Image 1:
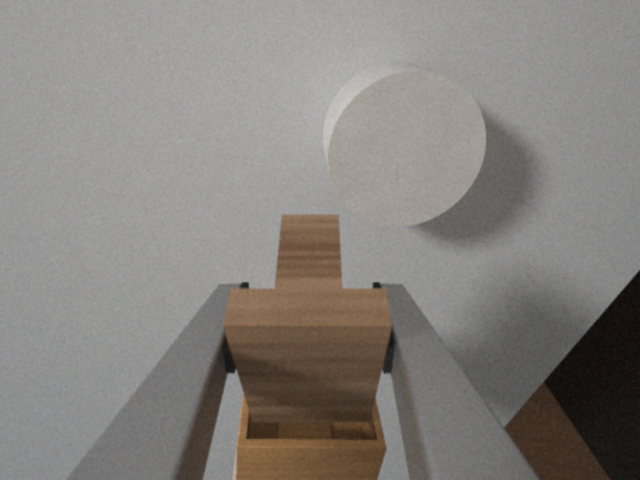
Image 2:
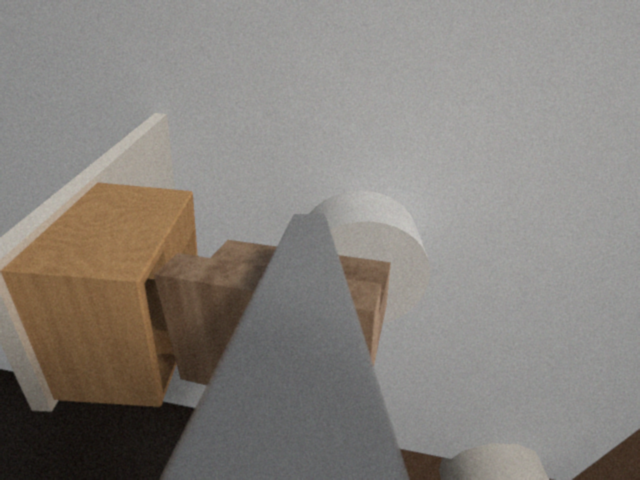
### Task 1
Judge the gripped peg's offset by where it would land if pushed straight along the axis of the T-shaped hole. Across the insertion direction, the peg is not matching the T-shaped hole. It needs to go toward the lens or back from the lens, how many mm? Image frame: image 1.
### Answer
Toward the lens, 1 mm.
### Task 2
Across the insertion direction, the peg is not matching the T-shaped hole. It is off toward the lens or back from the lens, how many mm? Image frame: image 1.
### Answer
Back from the lens, 1 mm.
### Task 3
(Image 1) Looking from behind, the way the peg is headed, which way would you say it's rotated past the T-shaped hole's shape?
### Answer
Clockwise.
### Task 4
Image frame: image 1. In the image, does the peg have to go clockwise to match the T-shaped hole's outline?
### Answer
No.
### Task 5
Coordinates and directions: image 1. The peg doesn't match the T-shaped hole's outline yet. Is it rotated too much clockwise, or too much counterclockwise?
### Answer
It's rotated too much clockwise.
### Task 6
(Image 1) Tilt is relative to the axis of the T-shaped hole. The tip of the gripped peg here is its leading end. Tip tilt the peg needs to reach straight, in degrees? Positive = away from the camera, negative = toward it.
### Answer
-16°
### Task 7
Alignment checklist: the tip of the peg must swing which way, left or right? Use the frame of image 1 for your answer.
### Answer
left
